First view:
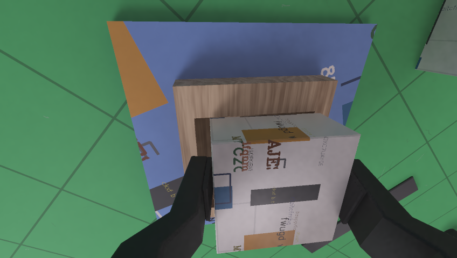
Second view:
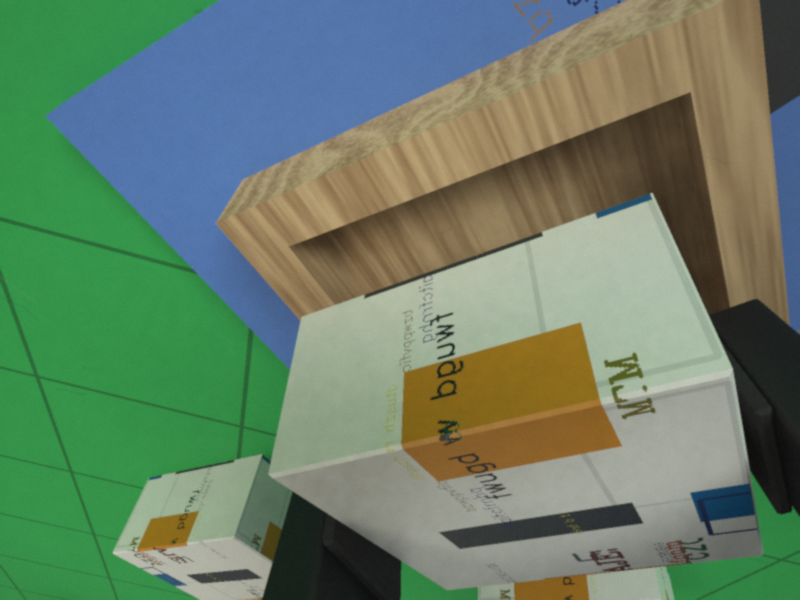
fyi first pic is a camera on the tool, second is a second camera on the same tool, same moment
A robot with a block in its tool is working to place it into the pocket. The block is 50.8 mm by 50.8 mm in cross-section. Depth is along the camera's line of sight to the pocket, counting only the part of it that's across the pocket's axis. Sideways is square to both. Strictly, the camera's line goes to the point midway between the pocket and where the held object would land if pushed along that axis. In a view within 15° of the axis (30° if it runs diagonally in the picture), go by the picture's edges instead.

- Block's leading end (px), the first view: [262, 163]
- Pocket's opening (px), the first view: [253, 164]
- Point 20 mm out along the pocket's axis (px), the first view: [265, 192]
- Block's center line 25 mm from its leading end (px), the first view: [281, 198]
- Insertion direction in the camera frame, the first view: [-0.15, -0.45, 0.88]
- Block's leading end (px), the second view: [517, 361]
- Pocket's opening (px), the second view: [529, 321]
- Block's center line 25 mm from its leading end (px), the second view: [538, 513]
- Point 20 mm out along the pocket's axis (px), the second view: [536, 424]
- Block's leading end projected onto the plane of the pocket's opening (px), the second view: [517, 341]
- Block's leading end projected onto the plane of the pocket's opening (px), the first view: [260, 158]

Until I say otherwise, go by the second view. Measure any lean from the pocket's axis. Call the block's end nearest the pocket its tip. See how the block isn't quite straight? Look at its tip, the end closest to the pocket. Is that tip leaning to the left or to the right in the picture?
Left

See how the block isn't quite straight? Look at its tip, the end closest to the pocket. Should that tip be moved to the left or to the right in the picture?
Right

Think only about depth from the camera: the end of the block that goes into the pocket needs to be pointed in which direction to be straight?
Away from the camera

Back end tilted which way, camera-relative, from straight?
Away from the camera.

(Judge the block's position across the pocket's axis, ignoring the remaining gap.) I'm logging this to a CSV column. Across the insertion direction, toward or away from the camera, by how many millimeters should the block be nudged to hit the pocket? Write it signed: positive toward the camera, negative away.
4.7

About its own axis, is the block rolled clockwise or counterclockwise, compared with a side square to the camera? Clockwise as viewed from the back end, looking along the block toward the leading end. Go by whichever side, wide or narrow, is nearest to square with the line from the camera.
Counterclockwise
